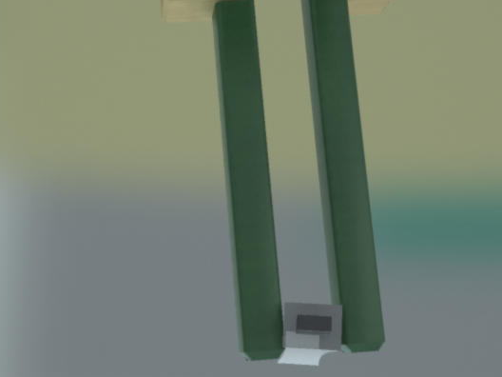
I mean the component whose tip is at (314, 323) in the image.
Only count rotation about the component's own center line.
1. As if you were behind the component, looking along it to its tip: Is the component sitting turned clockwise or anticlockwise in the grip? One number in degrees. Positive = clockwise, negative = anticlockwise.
-8.3
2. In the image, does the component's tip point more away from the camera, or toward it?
Toward
